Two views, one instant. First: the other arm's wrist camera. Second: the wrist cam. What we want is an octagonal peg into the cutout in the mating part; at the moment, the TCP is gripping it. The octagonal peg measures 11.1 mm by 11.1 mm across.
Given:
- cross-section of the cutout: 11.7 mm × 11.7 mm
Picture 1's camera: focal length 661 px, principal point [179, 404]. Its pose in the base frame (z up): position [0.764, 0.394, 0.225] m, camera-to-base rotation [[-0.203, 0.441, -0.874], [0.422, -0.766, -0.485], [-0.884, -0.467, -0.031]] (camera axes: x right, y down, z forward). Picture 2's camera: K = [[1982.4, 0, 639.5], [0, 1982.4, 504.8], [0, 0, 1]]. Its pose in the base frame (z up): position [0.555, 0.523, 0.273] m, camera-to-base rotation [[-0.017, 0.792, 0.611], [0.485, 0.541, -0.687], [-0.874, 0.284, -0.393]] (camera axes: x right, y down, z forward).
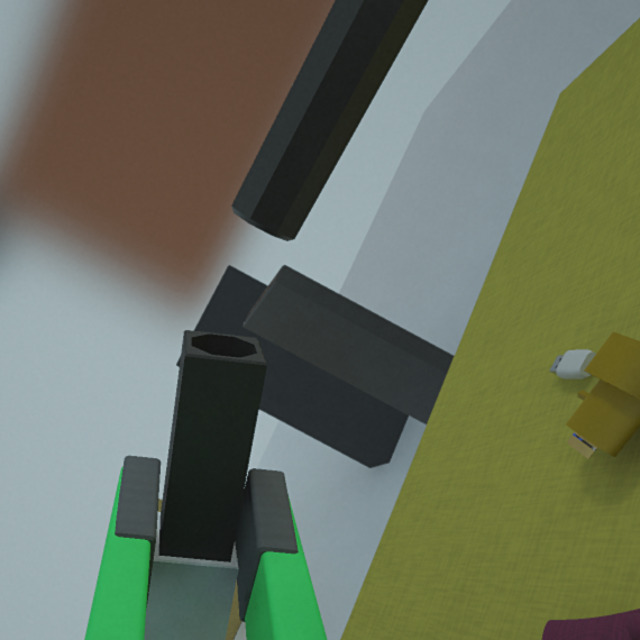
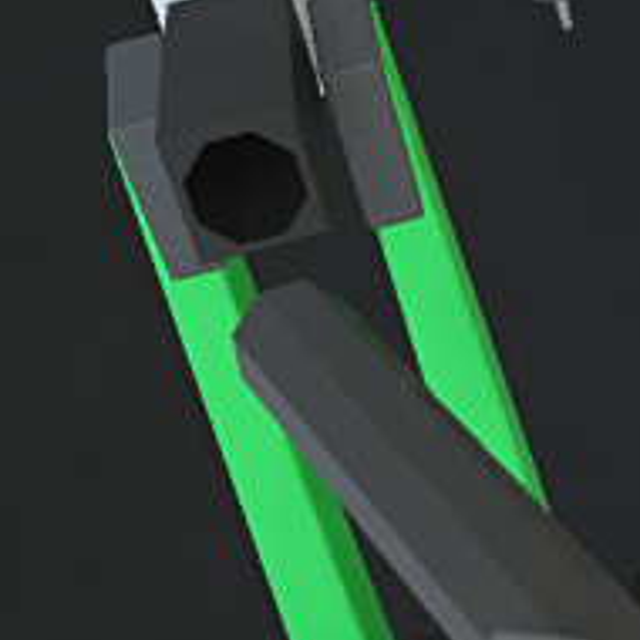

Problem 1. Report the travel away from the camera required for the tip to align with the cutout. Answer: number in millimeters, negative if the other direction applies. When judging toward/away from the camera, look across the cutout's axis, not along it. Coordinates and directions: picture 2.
-4.9
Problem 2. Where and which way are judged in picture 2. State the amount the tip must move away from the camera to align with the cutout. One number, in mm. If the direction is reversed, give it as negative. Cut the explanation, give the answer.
-4.9
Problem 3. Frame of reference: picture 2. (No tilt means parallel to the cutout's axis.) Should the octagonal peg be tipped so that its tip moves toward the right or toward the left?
Its tip should move toward the right.
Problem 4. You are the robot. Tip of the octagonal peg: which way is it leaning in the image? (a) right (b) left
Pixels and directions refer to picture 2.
b
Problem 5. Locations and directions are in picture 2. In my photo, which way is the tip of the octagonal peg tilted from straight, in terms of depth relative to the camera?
Away from the camera
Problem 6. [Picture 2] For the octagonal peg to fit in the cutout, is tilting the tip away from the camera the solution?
No
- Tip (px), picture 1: [260, 225]
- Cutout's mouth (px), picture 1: [223, 345]
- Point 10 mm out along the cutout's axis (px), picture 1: [232, 291]
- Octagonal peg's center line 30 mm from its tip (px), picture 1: [364, 30]
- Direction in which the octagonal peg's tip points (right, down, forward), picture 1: [-0.44, 0.81, 0.40]
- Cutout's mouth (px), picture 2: [246, 189]
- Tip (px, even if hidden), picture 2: [288, 335]
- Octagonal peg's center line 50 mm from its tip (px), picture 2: [521, 598]
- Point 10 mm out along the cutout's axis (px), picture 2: [246, 231]
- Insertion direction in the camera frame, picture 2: [-0.17, -0.54, 0.82]
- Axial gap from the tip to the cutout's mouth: 22.3 mm
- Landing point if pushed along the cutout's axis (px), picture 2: [284, 233]
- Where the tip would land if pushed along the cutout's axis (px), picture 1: [238, 357]
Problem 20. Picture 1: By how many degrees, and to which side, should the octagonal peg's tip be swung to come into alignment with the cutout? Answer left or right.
19.2 degrees, right
